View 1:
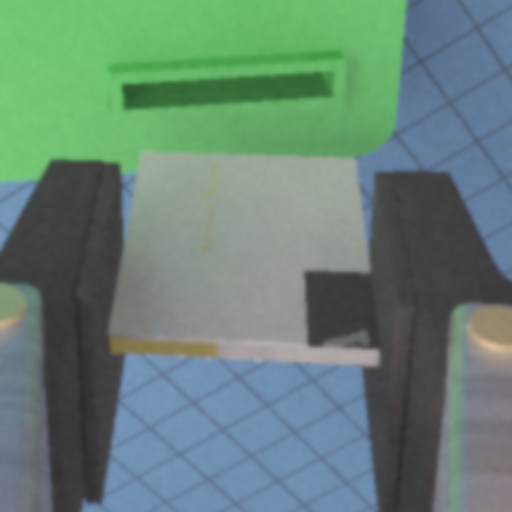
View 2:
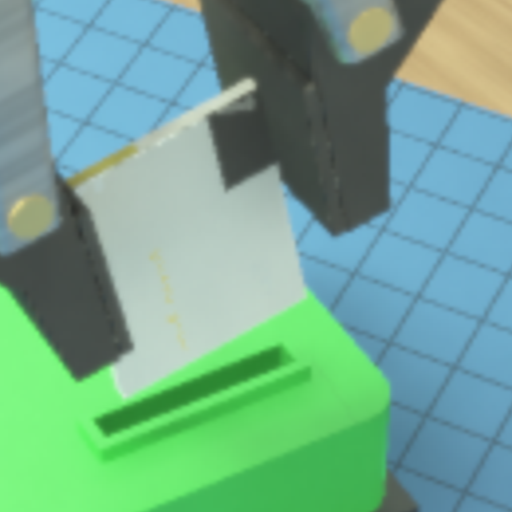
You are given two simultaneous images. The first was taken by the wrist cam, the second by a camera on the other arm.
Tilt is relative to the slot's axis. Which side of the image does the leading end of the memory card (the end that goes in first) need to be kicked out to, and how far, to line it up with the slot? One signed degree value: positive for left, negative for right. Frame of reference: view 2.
10.3°
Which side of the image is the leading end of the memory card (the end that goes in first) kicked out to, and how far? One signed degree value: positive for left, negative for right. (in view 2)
-10.3°
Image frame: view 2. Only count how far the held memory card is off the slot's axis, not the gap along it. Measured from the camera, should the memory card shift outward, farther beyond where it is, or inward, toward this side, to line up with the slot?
Outward
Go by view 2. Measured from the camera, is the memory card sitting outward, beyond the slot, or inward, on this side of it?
Inward
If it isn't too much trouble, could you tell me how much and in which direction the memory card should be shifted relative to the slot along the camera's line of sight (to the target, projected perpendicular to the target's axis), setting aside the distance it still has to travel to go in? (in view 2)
3.0 mm away from the camera
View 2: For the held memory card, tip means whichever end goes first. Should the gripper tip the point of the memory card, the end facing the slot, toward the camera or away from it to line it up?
Toward the camera
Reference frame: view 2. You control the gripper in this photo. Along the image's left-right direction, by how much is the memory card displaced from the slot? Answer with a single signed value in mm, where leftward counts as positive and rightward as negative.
-2.1 mm
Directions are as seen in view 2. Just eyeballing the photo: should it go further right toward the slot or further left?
It should go further left.
